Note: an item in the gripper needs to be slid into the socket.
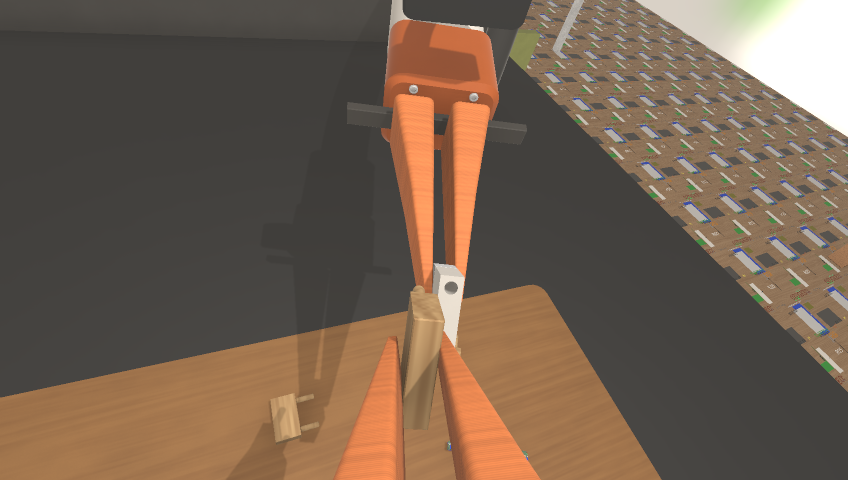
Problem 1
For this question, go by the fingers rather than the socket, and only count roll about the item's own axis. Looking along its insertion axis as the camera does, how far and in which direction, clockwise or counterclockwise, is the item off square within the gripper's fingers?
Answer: It's 12° clockwise off square in the fingers.

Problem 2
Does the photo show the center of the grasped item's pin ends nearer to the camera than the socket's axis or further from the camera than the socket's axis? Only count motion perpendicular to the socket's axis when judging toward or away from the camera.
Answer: nearer

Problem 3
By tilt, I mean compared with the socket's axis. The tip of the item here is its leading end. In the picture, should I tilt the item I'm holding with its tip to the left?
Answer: Yes

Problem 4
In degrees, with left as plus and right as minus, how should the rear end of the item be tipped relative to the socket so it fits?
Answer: -3°

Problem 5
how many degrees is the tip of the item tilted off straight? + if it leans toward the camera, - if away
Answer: +6°

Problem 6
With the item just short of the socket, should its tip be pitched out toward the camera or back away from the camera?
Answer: Back away from the camera

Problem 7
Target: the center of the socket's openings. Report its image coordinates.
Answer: (446, 319)

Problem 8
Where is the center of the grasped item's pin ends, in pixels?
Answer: (414, 321)

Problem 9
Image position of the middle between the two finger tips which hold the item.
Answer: (418, 353)

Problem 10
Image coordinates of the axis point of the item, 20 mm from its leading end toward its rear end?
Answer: (417, 348)

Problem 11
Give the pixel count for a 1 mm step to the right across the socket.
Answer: 2.6

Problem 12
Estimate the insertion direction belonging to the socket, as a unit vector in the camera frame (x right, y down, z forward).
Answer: [-0.09, -0.13, 0.99]

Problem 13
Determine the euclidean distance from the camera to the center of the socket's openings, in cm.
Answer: 16.1 cm

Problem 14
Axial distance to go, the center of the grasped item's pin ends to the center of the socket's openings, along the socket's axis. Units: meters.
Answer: 0.0036 m

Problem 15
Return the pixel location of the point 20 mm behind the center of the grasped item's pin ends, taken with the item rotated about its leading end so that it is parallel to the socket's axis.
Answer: (418, 341)

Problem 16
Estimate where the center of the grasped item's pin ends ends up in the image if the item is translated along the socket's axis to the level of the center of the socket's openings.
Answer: (413, 318)

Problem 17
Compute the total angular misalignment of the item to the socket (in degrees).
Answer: 7
